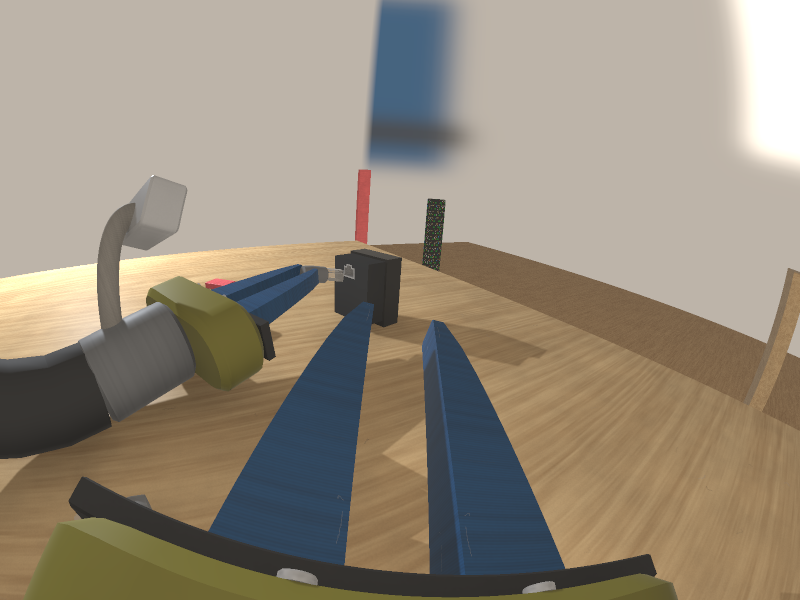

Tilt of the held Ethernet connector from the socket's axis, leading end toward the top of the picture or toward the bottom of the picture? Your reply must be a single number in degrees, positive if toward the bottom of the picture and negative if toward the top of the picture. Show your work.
Leading end at (340, 276)
30 mm back along its center line: (308, 273)
If it were straight, that would be at (311, 281)
The difference has a component of 8.9 px toward the top of the picture
At about 1.25 px/mm, that's 8.9 / 1.25 = 7.1 mm
Its tail end leans asin(7.1 / 30) = 14° that way, so its leading end points toward the bottom of the picture
=> 14
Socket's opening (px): (349, 272)
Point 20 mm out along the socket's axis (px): (330, 275)
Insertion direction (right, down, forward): [0.67, -0.19, 0.72]
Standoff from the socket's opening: 12.0 mm
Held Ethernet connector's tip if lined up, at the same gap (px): (338, 274)
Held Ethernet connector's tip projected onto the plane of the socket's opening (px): (351, 274)
